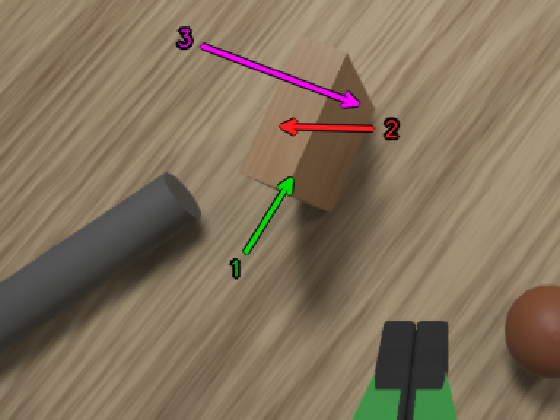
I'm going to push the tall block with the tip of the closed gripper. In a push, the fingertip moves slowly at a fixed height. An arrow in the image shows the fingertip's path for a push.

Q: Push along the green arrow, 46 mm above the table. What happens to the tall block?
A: It slides along with almost no turn.
